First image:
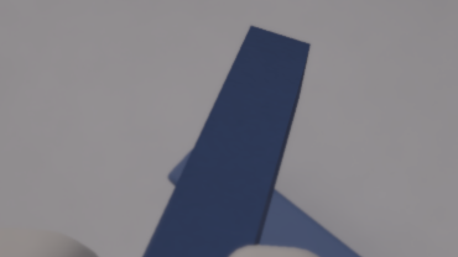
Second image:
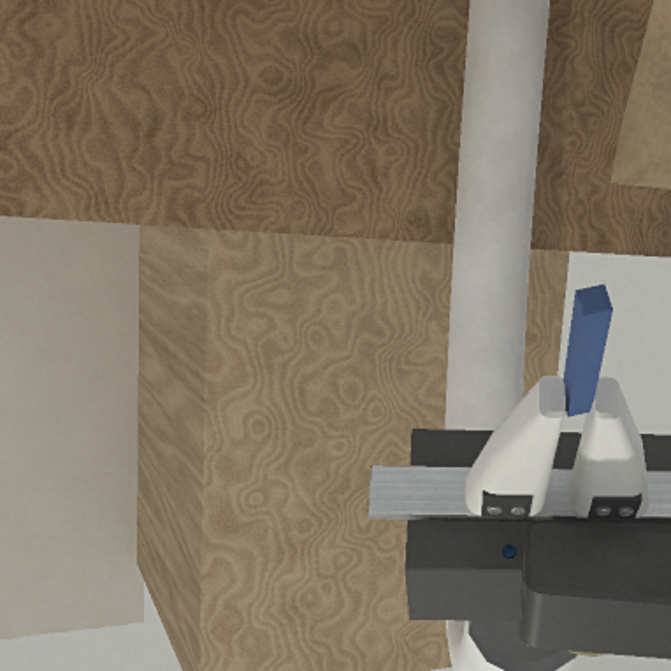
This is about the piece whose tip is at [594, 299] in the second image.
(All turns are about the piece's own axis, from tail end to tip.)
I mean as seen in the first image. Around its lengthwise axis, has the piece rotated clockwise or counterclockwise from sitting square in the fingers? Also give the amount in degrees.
14 degrees clockwise
